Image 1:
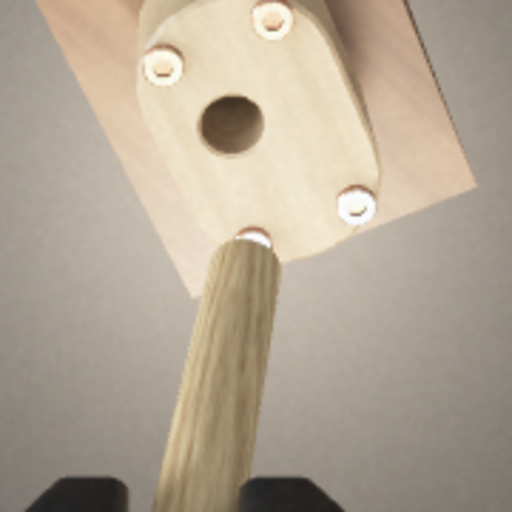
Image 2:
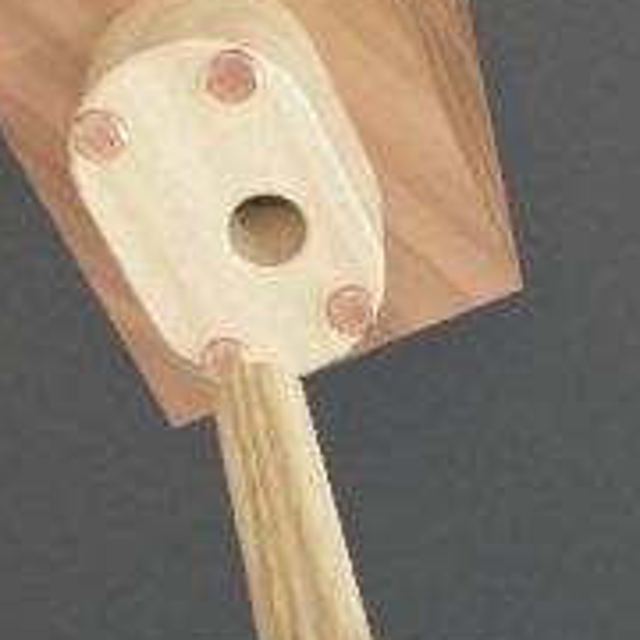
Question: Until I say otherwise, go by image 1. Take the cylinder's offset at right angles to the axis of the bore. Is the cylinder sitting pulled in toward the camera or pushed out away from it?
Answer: Pushed out away from the camera, 1 mm.
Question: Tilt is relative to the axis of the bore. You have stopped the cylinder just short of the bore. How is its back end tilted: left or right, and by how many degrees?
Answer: Left, 8°
